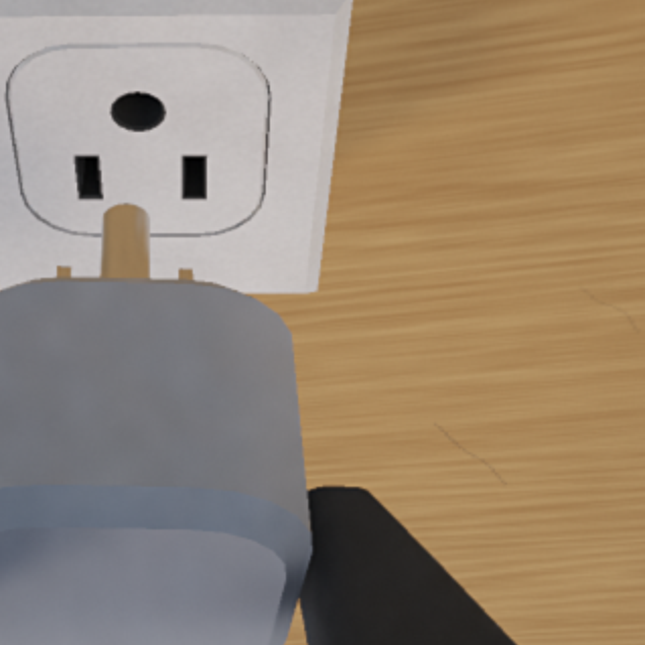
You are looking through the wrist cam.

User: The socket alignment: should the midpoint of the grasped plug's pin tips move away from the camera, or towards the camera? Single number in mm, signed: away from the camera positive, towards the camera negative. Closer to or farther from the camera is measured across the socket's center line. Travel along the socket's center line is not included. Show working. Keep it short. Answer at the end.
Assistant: Leading end at (125, 252), socket at (139, 148)
Gap along the axis ≈ 19.1 mm
Pushed straight in, it lands at (132, 123)
Its miss has a component of 24.3 px towards the camera
Scale that way ≈ 6.08 px/mm
Offset = 24.3 / 6.08 = 4.0 mm
Answer: 4.0
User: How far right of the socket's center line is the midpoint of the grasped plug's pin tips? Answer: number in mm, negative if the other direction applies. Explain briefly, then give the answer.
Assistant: Leading end at (125, 252), socket at (139, 148)
Gap along the axis ≈ 19.1 mm
Pushed straight in, it lands at (132, 123)
Its miss has a component of 8.8 px left
Scale that way ≈ 8.63 px/mm
Offset = 8.8 / 8.63 = 1.0 mm
Answer: -1.0
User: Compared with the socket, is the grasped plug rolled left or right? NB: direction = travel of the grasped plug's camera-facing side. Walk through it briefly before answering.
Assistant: Across its leading end, its midline runs from (56, 251) to (194, 254)
Matched to the socket, that would run from (57, 253) to (194, 251)
So it's rolled about 3° right
Answer: Right
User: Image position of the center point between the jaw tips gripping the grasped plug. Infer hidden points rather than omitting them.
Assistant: (119, 523)
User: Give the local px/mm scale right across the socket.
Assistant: 8.5
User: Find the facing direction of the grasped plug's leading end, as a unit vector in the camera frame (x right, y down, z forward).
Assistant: [0.01, -0.73, 0.68]
